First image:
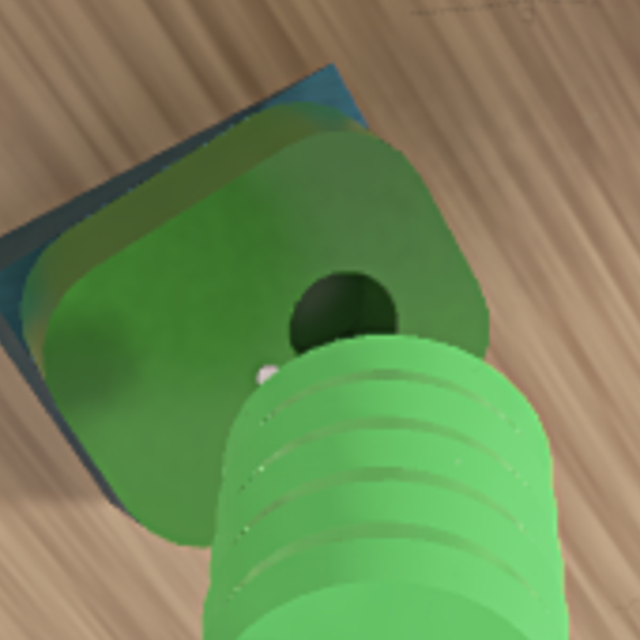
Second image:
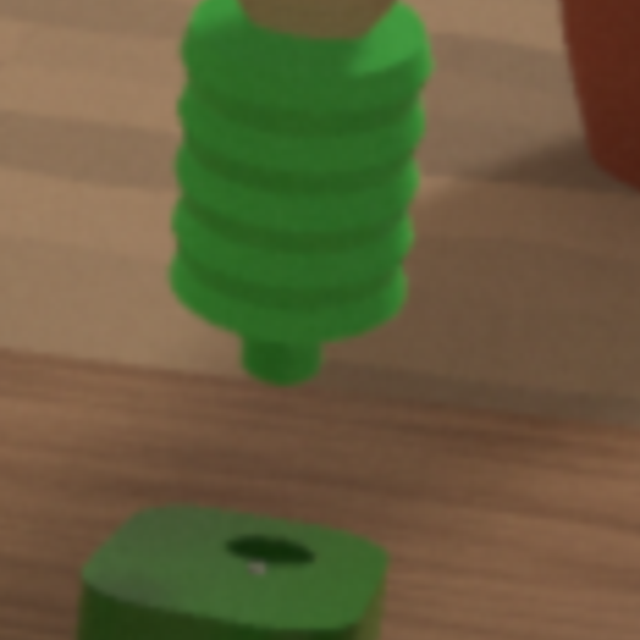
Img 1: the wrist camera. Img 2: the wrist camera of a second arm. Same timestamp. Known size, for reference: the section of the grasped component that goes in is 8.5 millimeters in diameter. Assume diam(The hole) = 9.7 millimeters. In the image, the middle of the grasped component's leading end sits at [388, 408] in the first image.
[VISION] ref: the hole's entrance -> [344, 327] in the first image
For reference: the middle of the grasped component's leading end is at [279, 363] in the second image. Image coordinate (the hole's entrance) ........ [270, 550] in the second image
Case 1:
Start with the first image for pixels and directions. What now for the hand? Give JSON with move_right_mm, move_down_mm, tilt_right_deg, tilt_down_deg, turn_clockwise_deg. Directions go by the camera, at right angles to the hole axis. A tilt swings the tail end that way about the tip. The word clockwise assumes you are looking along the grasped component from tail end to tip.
{"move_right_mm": 2.4, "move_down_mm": -0.2, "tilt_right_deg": 17, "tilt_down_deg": -11, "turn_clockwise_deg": 0}
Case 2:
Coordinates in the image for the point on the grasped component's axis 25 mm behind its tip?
[385, 598]
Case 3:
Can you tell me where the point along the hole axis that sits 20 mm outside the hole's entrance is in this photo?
[415, 400]
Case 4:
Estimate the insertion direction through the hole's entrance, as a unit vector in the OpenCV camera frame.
[-0.31, -0.37, 0.87]
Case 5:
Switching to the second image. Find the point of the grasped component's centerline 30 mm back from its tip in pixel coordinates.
[301, 104]
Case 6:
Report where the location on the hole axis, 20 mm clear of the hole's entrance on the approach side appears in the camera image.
[292, 367]
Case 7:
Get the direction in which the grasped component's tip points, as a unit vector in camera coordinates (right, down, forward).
[-0.02, 0.85, 0.52]
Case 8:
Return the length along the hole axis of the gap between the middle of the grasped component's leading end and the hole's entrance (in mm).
20.7 mm
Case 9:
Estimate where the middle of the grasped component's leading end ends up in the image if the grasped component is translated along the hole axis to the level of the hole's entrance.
[257, 554]
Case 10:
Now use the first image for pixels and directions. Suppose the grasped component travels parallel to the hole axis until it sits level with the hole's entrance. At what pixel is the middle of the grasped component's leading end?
[317, 331]
